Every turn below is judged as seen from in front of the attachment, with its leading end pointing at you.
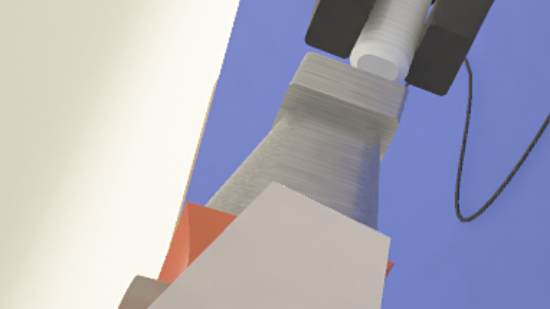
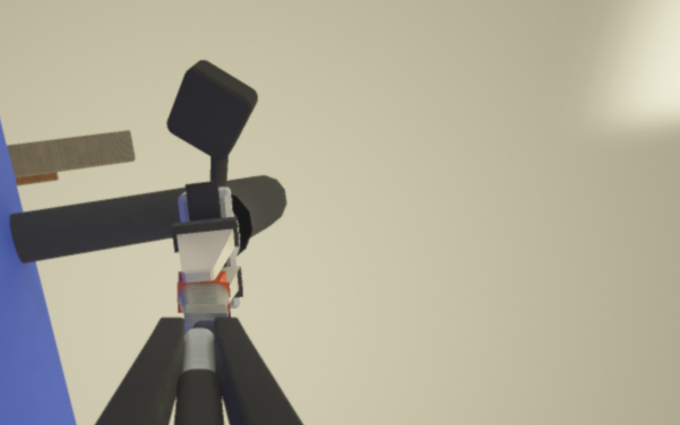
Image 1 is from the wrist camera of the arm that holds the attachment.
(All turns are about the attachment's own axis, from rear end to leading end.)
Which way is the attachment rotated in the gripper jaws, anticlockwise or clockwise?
clockwise
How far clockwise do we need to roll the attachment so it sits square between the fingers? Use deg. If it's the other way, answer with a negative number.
-7
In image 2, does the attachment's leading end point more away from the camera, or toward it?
toward
